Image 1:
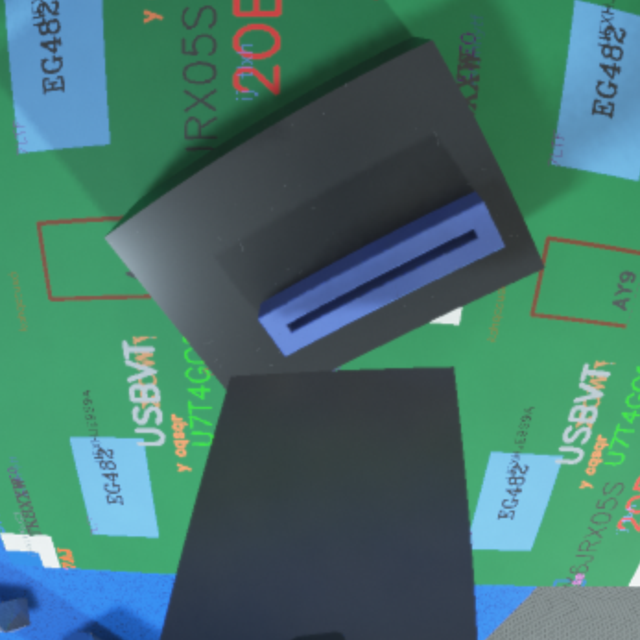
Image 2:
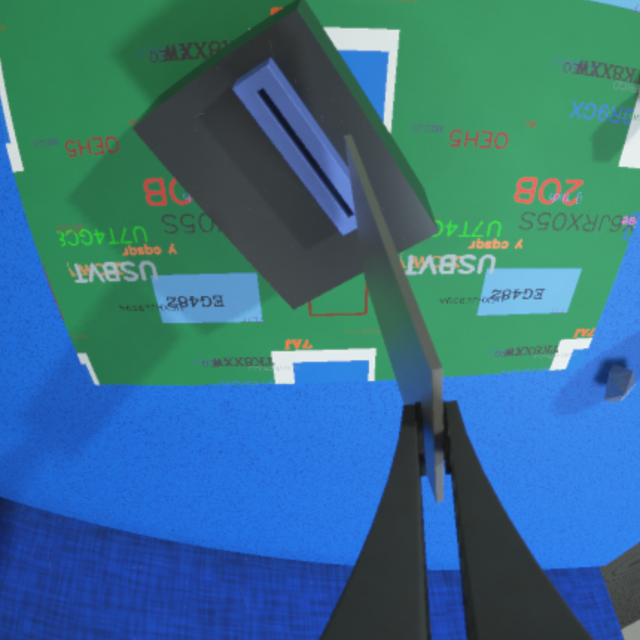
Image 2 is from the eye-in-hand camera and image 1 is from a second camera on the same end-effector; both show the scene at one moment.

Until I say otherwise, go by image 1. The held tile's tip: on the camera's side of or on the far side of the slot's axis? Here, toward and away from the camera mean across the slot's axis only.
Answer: far side
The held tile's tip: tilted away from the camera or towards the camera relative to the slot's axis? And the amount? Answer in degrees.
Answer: 6.6° towards
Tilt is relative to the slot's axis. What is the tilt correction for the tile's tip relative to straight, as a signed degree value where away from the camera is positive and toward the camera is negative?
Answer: +6.6°
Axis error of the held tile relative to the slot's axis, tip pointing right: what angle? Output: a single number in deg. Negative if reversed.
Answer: 5.1
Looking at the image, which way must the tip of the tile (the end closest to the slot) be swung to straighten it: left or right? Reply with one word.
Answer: left
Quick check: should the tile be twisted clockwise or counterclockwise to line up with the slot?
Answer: counterclockwise
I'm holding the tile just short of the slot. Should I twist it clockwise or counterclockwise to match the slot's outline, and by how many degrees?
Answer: Counterclockwise, 24.1 degrees.
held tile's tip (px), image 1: (340, 373)
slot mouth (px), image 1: (379, 281)
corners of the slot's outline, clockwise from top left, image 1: (286, 325), (473, 229), (477, 238), (291, 332)
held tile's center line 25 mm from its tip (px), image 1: (335, 431)
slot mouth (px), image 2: (307, 156)
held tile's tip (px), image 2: (358, 213)
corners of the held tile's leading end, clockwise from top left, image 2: (344, 136), (351, 135), (370, 277), (364, 278)
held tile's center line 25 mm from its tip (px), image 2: (372, 256)
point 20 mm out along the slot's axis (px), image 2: (306, 179)
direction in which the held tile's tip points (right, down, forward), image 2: [-0.27, -0.67, 0.69]
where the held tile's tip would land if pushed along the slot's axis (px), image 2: (354, 182)
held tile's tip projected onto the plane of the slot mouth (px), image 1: (339, 333)
